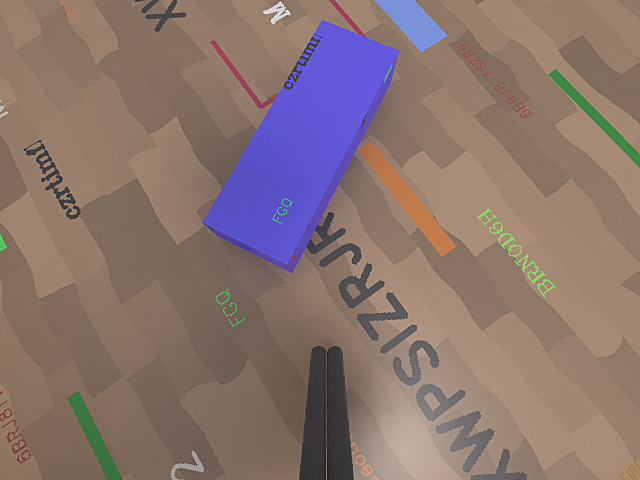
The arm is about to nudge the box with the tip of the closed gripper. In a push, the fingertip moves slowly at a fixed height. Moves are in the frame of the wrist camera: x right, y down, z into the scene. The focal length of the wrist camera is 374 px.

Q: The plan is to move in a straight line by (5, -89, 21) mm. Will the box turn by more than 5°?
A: No

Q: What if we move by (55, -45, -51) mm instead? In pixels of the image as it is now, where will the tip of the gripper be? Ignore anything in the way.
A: (540, 255)

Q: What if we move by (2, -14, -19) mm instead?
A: (334, 341)

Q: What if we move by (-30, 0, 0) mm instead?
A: (249, 362)
